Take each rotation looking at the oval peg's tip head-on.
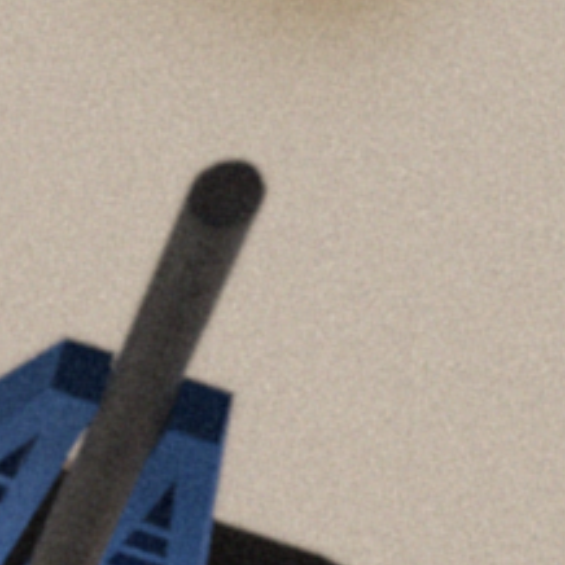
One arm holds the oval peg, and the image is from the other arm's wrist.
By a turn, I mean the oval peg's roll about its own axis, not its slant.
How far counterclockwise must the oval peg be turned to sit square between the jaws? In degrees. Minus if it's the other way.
18.3
